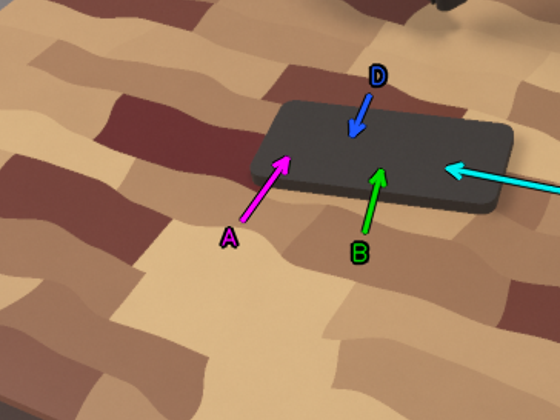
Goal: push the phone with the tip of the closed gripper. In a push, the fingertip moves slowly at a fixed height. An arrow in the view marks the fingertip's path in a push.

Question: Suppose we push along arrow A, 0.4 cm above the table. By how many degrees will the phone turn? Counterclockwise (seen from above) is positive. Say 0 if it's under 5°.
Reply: -19

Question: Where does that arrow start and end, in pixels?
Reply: From [243, 220] to [286, 158]
